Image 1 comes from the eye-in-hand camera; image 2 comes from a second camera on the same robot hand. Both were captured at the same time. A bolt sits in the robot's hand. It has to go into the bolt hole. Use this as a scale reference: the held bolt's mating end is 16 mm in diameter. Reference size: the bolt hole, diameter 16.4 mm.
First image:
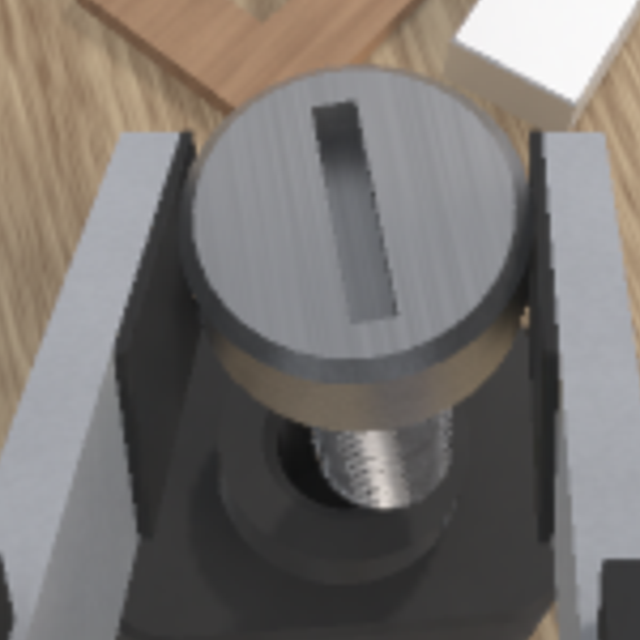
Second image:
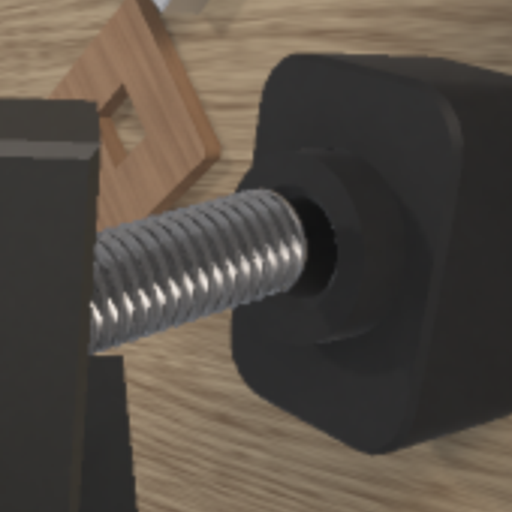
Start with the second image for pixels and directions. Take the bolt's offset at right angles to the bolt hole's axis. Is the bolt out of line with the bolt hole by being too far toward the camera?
Yes

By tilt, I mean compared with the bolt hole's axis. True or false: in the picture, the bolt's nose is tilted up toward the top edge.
True

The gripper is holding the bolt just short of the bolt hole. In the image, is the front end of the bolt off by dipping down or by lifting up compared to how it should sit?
up

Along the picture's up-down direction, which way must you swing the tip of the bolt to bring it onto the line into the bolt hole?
Downward

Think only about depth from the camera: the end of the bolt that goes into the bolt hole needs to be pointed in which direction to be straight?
Away from the camera

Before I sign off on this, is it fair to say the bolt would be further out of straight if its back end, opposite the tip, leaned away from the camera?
Yes

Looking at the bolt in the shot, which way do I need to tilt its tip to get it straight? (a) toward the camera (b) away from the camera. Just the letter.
b

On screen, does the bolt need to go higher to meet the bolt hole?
No

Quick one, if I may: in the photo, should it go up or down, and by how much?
Down, 1.8 mm
